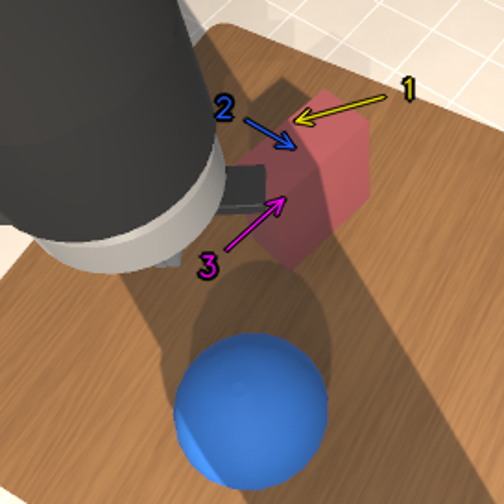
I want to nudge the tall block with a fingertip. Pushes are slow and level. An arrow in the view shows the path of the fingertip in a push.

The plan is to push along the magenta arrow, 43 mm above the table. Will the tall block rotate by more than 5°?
No
